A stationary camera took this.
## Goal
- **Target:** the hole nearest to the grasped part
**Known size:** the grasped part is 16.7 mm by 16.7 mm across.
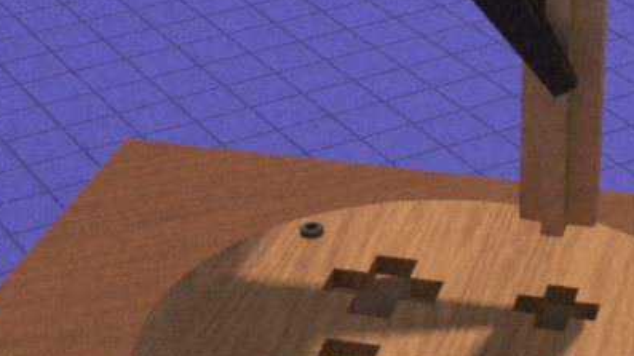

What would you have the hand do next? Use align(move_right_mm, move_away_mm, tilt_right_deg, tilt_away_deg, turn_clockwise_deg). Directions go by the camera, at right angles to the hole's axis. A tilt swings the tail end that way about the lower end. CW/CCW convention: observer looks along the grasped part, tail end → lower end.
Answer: align(0.0, 0.3, 0, 0, 0)
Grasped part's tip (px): (558, 219)
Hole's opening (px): (555, 307)
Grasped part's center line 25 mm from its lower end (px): (561, 116)
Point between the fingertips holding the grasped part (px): (575, 69)
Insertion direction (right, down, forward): [0.02, 0.87, 0.49]
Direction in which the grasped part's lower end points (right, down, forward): [0.02, 0.87, 0.49]
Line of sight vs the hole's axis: 58 degrees
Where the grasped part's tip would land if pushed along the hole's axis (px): (555, 308)
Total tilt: 0 degrees
